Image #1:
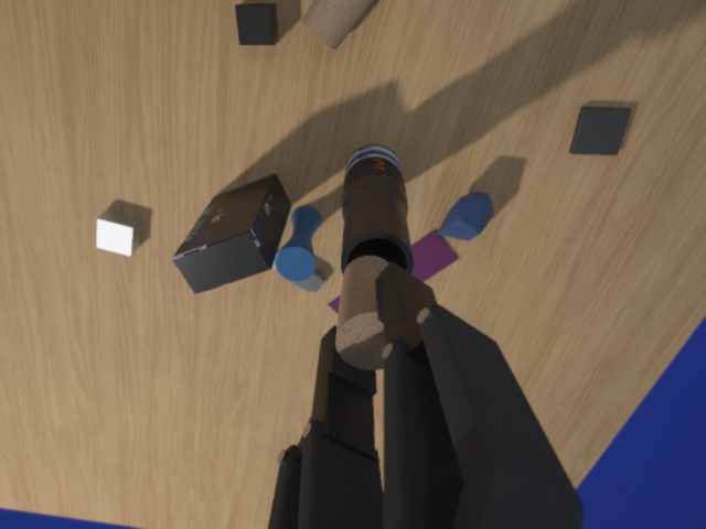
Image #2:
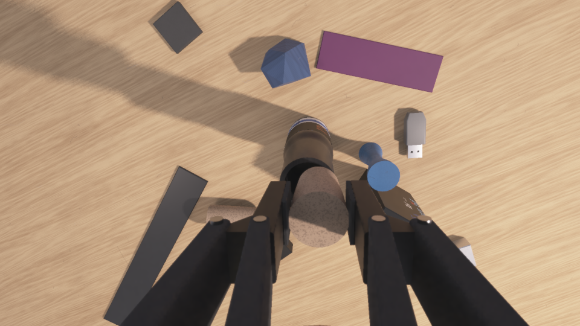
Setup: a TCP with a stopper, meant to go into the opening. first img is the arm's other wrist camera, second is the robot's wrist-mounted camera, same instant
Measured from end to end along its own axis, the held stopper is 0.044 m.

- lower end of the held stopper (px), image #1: (369, 277)
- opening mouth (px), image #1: (376, 264)
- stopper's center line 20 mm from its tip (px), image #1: (370, 304)
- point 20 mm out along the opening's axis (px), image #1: (377, 290)
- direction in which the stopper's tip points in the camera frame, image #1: [0.00, -0.52, 0.85]
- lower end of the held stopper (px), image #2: (318, 186)
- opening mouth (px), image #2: (307, 184)
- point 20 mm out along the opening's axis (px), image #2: (307, 198)
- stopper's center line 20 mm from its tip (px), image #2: (318, 199)
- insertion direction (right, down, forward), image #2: [0.04, -0.30, 0.95]
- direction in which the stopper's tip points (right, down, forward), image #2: [0.06, -0.29, 0.96]
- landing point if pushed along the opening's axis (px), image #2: (318, 184)
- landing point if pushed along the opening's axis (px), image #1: (369, 274)

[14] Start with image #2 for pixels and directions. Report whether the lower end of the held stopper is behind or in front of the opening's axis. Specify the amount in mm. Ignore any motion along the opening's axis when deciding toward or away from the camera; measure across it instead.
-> 0.2 mm in front

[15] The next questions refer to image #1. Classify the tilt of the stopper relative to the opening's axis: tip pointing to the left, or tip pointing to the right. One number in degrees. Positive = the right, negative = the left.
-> -1
